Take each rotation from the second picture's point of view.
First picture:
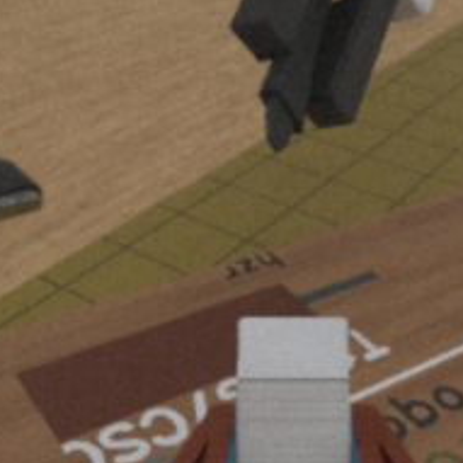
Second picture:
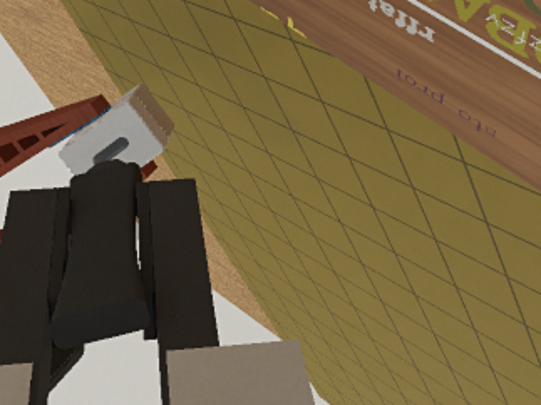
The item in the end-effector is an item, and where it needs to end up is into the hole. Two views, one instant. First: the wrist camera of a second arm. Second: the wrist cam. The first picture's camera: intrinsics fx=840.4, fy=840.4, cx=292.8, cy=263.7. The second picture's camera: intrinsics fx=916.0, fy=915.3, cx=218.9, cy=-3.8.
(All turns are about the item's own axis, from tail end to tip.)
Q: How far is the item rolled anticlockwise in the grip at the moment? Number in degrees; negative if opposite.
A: 10
